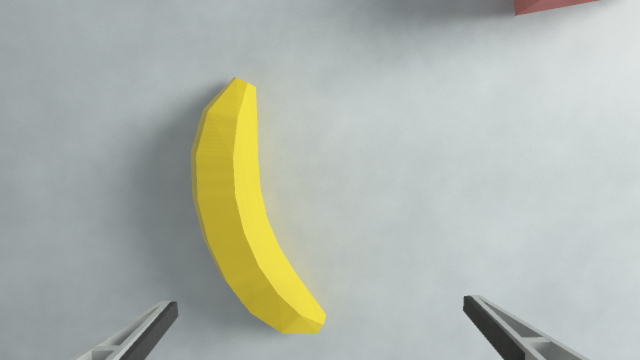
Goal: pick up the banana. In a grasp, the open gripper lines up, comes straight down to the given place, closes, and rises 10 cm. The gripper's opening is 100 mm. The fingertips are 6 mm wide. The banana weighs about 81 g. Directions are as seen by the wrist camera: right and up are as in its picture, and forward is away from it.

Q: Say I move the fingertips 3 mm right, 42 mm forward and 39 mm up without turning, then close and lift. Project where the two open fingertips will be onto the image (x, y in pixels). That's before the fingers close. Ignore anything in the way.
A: [225, 192] and [428, 188]

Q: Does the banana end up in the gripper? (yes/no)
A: no

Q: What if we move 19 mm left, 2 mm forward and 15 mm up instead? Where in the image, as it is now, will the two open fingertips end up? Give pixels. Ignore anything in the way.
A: [128, 264] and [406, 259]
